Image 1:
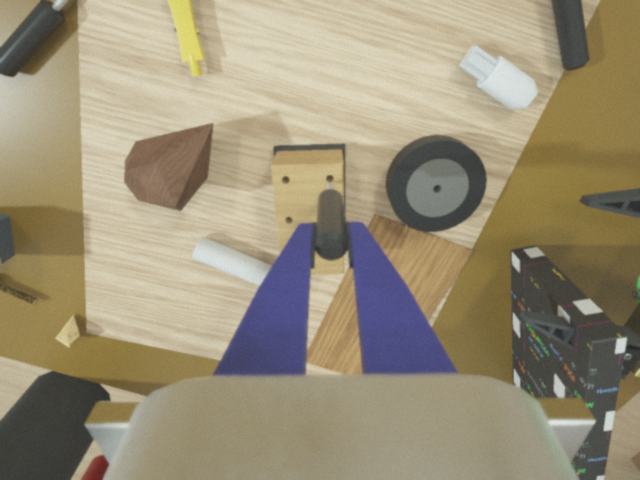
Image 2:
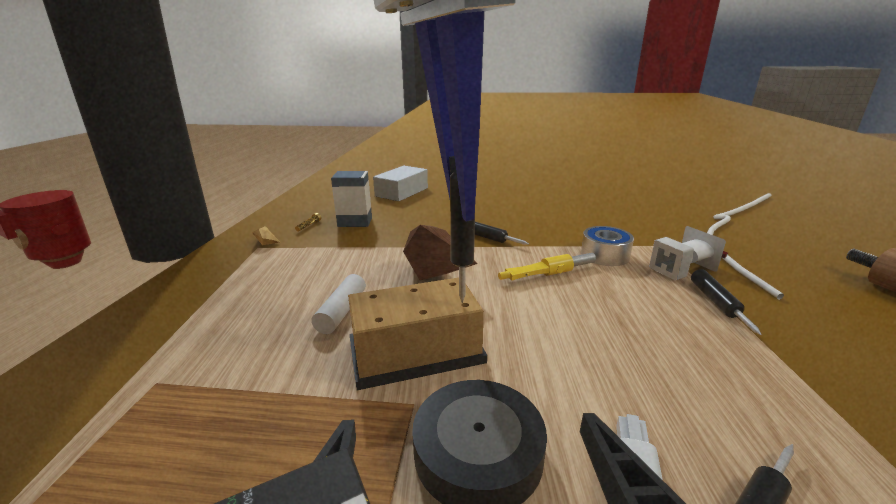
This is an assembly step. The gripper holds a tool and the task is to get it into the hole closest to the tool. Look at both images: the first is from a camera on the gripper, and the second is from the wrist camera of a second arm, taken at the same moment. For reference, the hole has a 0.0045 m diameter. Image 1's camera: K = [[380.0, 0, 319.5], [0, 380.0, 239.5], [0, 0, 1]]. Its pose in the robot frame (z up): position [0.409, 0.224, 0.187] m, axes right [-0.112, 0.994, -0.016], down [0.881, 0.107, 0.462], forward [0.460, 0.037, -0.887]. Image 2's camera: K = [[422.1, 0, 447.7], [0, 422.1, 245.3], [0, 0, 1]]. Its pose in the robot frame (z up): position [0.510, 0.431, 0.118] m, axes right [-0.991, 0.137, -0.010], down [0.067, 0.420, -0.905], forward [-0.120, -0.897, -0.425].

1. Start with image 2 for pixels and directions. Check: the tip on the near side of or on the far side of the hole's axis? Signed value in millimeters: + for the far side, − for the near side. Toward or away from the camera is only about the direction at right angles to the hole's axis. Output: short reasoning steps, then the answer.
Image 2: tip at (462, 303), hole at (465, 305)
Image 1: tip at (330, 182), hole at (329, 178)
Let g be the gap along the axis, d the offset away from image 2's camera, and s the offset to the right in image 2
s ≈ -1.7 mm
In image 2 it looks 1.0 mm out along the axis: 0.84 g + 0.55 d = 1.0
In image 1 it looks 0.0 mm across the axis (right is positive): -0.95 d + 0.31 s = 0.0
Solving: g = 1.6 mm, d = -0.6 mm
So: -0.6

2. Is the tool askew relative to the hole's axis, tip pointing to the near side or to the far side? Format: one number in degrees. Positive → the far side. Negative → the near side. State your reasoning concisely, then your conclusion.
If it were straight, the tool would be seen about 57° from end-on
It's seen about 57° from end-on
Its tail end leans 57 - 57 = 0°
So: 0

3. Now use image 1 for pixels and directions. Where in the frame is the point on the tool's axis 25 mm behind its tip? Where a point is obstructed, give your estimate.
(330, 199)

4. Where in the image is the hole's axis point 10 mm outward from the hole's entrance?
(330, 184)

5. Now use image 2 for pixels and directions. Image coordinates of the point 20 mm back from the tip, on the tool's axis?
(462, 271)

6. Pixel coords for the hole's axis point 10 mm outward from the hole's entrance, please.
(465, 289)

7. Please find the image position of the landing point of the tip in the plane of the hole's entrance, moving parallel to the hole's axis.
(462, 305)

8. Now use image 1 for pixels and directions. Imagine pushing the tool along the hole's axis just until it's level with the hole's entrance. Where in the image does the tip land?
(330, 181)

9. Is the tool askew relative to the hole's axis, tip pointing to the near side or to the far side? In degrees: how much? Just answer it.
0 deg
